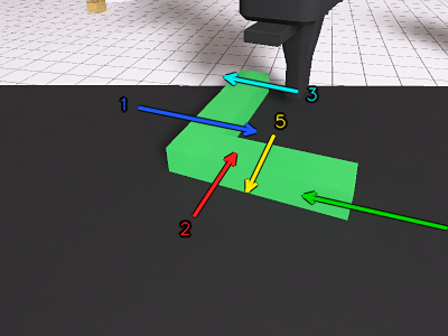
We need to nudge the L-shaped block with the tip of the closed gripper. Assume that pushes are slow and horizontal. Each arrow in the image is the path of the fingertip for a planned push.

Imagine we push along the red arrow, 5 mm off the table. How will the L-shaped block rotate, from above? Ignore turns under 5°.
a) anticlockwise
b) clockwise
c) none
c
